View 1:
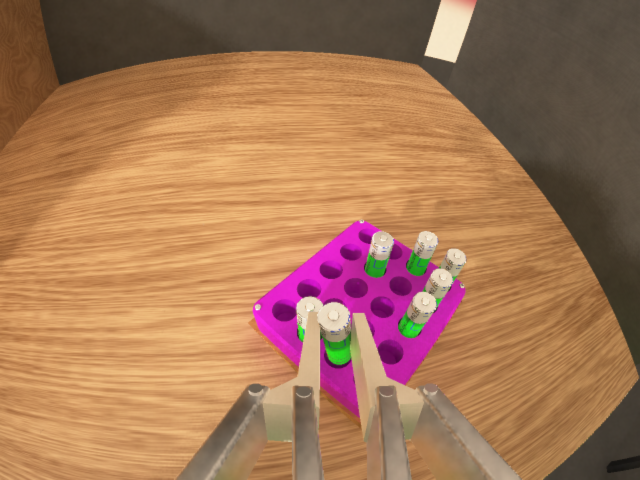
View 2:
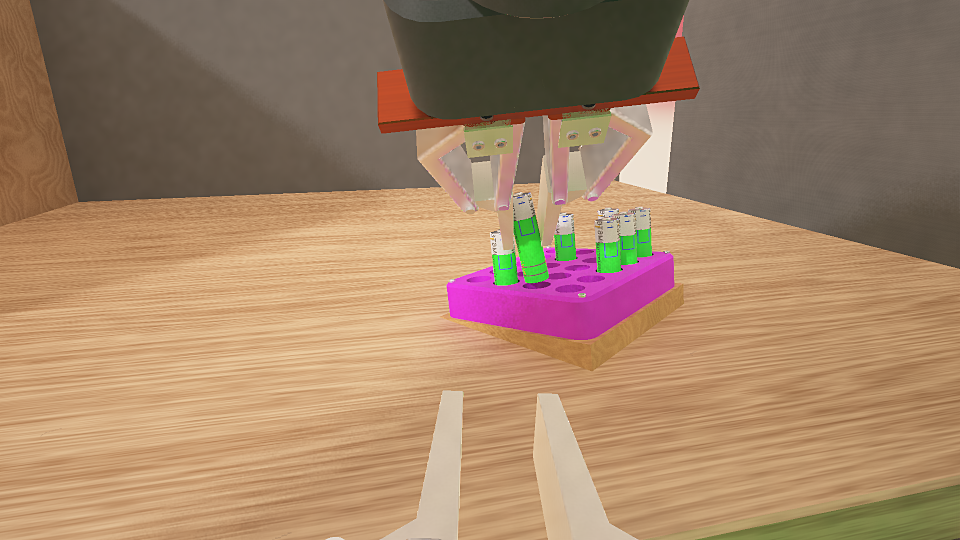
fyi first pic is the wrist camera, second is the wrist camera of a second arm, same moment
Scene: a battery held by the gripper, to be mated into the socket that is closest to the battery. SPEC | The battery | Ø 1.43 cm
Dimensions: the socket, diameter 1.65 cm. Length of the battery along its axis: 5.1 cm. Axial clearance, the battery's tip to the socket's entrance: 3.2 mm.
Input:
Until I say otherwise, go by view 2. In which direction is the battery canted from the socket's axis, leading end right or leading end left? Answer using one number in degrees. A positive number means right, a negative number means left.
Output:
7
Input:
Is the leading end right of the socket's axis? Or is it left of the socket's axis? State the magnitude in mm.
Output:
Right, 0.6 mm
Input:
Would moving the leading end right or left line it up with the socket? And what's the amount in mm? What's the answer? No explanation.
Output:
Left, 0.6 mm
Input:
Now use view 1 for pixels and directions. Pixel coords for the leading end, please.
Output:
(339, 353)
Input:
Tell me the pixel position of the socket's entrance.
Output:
(338, 355)
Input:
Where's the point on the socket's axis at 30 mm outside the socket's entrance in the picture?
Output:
(342, 335)
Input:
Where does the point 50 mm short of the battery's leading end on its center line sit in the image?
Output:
(333, 316)
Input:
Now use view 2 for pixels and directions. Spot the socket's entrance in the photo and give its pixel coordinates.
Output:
(536, 285)
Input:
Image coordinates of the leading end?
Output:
(537, 279)
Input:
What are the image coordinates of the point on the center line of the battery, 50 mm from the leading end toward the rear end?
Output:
(518, 195)
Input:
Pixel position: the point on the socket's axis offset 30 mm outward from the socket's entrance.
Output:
(532, 234)
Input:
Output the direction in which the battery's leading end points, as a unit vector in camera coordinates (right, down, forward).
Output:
[0.24, 0.94, 0.23]
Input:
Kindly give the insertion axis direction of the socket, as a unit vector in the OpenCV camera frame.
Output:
[0.11, 0.97, 0.21]
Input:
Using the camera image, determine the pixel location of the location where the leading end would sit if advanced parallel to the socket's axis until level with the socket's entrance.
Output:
(537, 284)
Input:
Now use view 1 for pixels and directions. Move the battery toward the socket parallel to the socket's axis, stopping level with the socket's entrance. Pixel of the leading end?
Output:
(339, 355)
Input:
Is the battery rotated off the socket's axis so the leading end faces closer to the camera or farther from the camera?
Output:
Farther
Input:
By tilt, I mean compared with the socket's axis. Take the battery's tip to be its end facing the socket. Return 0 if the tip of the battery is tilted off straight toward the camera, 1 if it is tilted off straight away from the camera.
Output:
1
